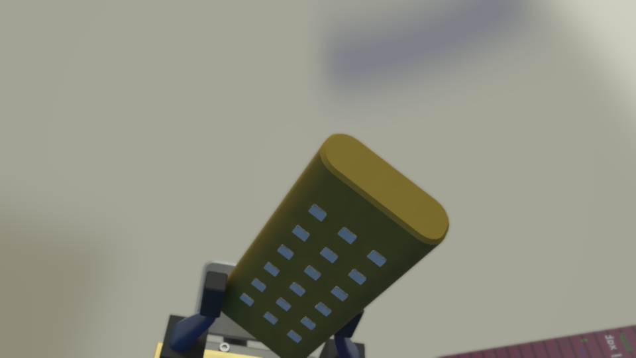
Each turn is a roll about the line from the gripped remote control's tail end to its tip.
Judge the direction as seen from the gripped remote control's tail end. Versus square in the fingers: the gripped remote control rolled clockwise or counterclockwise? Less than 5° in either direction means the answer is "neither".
Counterclockwise
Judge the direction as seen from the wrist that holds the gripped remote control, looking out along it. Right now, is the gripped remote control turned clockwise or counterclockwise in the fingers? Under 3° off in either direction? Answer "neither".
Counterclockwise
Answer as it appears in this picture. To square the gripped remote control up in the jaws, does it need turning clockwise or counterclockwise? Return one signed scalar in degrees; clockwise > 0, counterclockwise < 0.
-25
